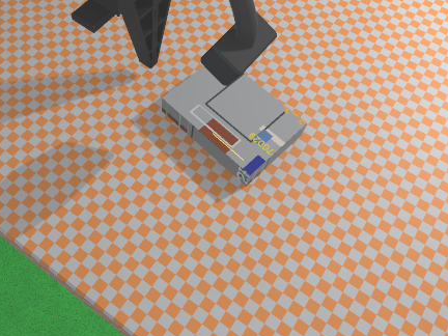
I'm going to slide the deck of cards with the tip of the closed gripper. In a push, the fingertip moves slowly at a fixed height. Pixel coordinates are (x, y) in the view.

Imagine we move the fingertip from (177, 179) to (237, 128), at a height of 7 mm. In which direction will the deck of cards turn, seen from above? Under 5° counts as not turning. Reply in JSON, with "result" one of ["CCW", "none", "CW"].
{"result": "CCW"}
